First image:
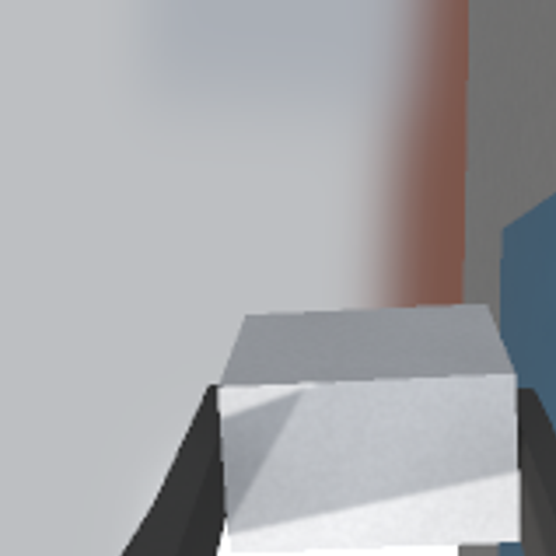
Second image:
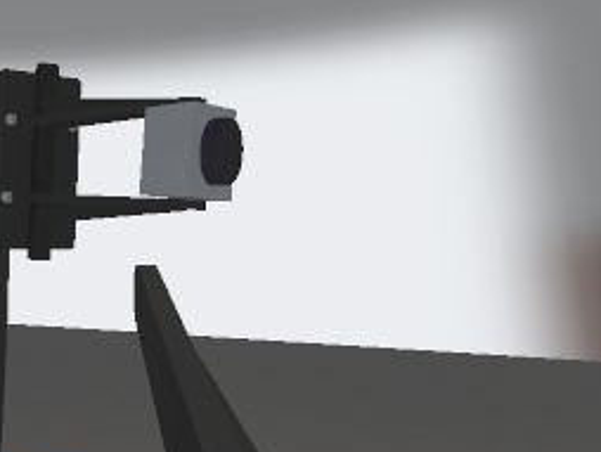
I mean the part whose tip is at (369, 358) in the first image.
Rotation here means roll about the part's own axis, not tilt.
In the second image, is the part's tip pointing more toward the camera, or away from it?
toward
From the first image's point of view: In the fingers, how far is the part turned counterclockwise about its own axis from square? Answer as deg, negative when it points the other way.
+3
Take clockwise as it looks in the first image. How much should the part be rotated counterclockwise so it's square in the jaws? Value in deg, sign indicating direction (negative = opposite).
-3
